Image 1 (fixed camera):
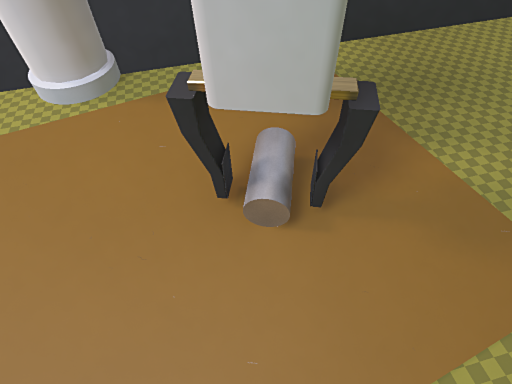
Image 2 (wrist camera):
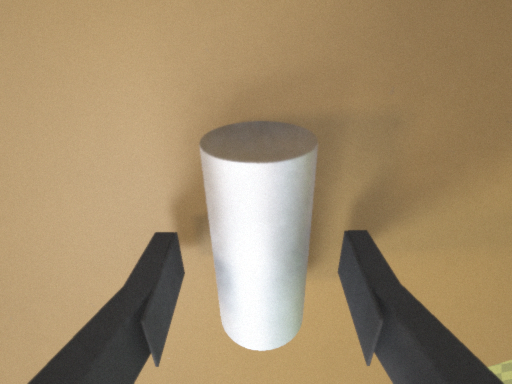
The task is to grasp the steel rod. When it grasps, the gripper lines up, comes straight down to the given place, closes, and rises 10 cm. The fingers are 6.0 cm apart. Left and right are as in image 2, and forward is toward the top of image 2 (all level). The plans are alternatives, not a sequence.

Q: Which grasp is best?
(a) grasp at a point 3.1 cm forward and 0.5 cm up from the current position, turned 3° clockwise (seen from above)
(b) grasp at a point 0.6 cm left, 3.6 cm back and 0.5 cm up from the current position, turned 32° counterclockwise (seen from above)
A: (a)

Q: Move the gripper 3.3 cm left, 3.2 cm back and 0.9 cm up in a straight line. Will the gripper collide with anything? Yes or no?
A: Yes

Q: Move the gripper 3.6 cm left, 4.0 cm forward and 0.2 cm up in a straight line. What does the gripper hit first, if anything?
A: The steel rod

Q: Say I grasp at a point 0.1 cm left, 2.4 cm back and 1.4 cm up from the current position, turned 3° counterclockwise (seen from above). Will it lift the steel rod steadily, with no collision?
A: No.

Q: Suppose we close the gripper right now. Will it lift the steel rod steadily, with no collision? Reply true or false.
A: true

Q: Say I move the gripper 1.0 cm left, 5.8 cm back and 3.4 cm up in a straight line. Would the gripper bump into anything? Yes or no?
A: No

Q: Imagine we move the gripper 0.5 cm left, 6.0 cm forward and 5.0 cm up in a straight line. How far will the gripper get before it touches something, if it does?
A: All the way

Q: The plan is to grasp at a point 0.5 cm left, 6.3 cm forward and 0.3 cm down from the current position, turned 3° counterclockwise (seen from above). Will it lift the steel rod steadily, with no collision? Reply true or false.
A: false

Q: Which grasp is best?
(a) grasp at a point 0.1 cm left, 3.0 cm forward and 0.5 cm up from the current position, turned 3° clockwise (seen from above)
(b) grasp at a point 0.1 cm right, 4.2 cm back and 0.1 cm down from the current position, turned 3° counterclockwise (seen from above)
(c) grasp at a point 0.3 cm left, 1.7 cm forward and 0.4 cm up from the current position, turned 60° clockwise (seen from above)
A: (a)

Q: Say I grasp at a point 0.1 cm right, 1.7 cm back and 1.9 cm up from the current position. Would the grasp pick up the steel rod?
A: No
